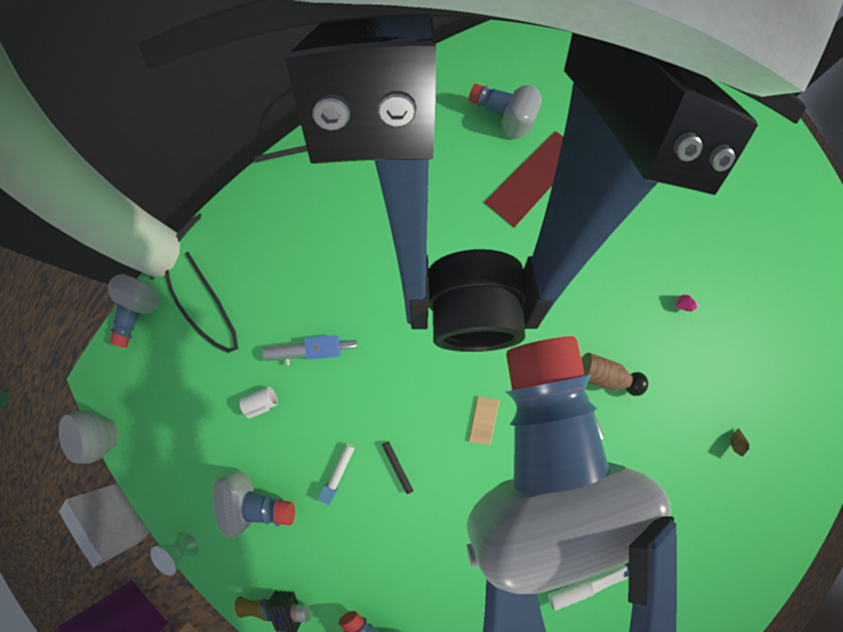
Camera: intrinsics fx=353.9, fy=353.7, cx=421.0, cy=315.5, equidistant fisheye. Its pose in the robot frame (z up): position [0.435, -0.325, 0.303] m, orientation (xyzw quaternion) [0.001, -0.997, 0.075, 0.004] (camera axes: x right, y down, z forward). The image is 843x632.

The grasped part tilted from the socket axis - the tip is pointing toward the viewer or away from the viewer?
Toward
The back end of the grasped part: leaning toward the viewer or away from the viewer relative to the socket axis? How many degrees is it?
7° away
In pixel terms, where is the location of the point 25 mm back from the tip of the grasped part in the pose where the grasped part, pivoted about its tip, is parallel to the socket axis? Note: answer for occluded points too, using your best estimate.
(546, 432)
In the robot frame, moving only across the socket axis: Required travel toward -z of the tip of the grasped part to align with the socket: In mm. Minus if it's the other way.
11
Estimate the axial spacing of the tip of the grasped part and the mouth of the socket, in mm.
4
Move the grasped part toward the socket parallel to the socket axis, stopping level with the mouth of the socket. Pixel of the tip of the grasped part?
(539, 331)
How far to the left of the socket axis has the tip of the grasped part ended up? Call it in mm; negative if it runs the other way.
-19
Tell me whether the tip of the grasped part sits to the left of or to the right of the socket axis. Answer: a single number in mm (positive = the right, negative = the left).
19
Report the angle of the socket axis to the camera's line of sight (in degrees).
75
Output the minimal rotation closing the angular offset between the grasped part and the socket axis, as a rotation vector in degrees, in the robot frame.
[5, 1, -8]
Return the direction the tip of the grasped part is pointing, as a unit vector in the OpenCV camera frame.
[-0.14, -0.96, 0.24]
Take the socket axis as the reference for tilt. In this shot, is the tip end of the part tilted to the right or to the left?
It's tilted to the left.
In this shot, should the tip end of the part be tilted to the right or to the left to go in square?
It should be tilted to the right.
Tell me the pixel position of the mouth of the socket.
(479, 341)
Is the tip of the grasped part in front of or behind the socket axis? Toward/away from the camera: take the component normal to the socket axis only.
In front
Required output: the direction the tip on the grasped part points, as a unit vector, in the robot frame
[0.14, -0.99, -0.10]
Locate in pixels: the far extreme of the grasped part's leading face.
(538, 348)
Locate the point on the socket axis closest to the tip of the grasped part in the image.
(479, 353)
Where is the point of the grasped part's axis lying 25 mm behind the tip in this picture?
(555, 430)
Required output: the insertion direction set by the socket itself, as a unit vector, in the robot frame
[0.00, -0.98, -0.18]
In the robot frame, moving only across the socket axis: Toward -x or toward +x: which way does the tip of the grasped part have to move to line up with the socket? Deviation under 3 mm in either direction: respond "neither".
+x
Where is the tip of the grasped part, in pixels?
(541, 344)
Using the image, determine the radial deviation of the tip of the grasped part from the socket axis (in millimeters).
20
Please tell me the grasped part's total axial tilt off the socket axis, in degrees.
9
